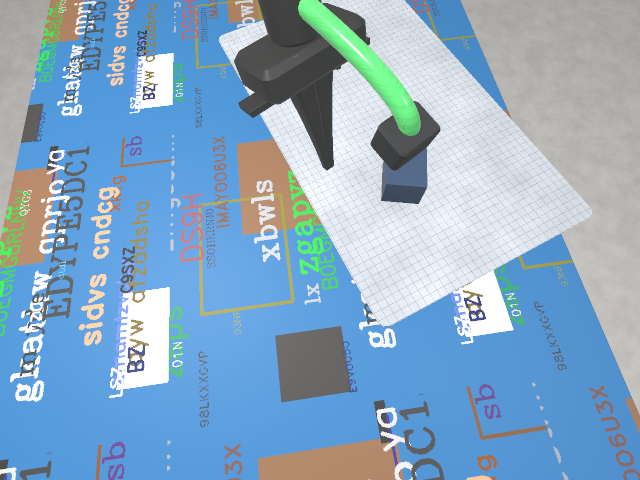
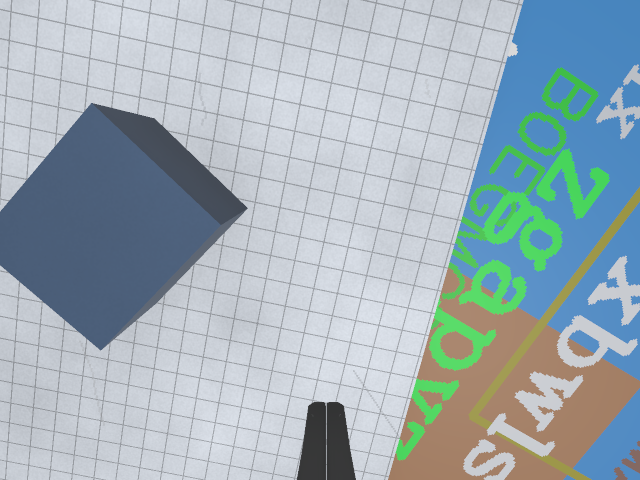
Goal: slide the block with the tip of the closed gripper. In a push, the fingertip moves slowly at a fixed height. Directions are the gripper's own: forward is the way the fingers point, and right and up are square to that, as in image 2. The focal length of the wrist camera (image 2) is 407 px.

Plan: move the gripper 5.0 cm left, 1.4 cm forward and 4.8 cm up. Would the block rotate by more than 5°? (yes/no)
no

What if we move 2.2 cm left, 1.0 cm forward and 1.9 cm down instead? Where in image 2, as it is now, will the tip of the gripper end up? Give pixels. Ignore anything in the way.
(262, 425)

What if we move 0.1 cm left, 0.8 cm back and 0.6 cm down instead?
(323, 446)

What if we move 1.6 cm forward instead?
(325, 369)

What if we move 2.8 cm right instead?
(420, 409)
